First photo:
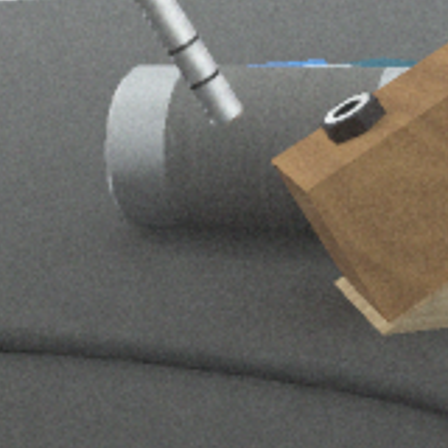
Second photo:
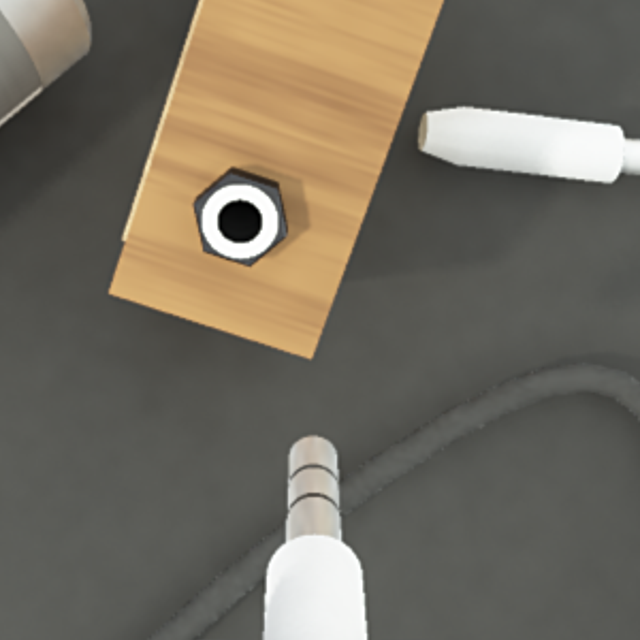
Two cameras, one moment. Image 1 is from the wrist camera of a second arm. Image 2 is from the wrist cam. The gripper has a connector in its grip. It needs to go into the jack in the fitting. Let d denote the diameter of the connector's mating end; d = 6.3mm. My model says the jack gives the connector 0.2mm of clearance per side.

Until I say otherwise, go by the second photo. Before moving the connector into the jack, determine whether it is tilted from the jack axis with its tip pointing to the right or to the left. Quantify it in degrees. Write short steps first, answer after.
Tip at (313, 455)
30 mm back along its center line: (314, 577)
If it were straight, that would be at (312, 577)
The difference has a component of 2.0 px to the right
At about 9.08 px/mm, that's 2.0 / 9.08 = 0.2 mm
Its back end leans asin(0.2 / 30) = 0° that way
=> 0 deg

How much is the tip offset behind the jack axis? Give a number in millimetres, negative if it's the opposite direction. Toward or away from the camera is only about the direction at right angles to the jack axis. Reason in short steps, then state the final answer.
The second photo: tip at (313, 455), jack at (240, 221)
The first photo: tip at (230, 120), jack at (346, 108)
Let g be the gap along the axis, d the offset away from the second photo's camera, and s the offset to the right in the second photo
s ≈ 12.8 mm
In the second photo it looks 28.3 mm out along the axis: 0.27 g + 0.95 d - 0.13 s = 28.3
In the first photo it looks 9.3 mm out along the axis: 0.96 g - 0.11 d - 0.25 s = 9.3
Solving: g = 16.1 mm, d = 27.0 mm
=> 27.0
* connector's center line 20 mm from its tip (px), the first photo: (174, 30)
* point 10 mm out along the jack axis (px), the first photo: (322, 68)
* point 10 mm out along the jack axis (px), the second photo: (235, 241)
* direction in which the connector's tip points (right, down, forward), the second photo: [-0.01, -0.23, 0.97]
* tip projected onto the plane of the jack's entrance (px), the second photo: (313, 405)
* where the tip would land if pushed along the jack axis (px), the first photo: (274, 189)

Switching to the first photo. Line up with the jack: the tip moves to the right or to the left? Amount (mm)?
right, 20.6 mm

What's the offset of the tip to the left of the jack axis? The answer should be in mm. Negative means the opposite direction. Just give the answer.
20.6

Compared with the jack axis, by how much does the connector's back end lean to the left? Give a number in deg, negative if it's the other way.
0

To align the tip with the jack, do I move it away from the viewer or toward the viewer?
away

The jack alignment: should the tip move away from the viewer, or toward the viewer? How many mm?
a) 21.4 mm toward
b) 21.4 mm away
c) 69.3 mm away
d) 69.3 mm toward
b
